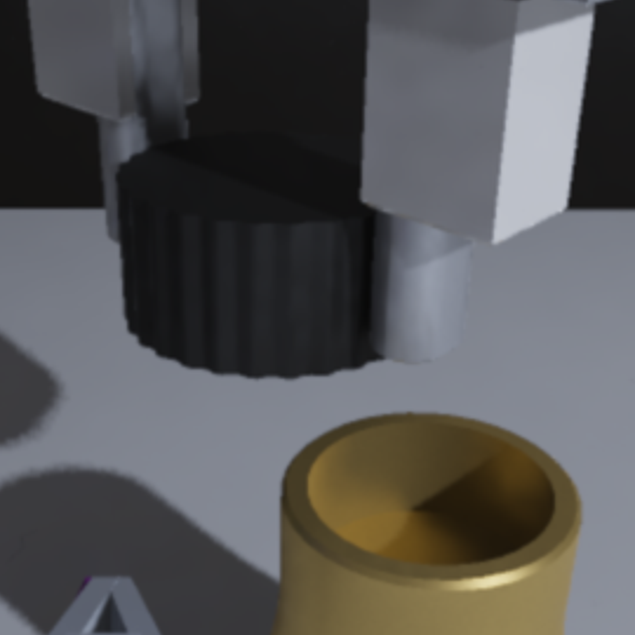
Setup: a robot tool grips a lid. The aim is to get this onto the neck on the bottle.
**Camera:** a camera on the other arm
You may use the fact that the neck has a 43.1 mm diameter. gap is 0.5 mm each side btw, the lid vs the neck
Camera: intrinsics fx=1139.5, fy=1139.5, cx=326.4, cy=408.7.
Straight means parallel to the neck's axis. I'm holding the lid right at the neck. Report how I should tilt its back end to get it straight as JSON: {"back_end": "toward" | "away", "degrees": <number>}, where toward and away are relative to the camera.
{"back_end": "toward", "degrees": 2.7}
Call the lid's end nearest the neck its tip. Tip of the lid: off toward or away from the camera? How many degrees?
Toward, 2.7°
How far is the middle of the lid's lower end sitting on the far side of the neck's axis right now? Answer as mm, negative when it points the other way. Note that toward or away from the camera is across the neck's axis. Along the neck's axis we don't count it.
36.2
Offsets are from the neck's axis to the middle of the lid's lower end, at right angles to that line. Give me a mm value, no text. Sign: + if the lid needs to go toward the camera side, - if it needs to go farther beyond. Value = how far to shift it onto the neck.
36.2
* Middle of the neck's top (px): (430, 487)
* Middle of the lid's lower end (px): (273, 312)
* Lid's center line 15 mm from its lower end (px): (273, 226)
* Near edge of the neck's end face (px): (437, 580)
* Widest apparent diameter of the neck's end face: 291 px
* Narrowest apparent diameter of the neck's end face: 166 px
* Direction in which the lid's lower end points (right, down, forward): [-0.03, 0.88, 0.48]
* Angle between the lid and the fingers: 2.7°
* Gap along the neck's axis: 8.7 mm
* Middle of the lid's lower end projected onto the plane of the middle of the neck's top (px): (273, 358)
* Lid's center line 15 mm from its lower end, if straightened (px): (273, 228)
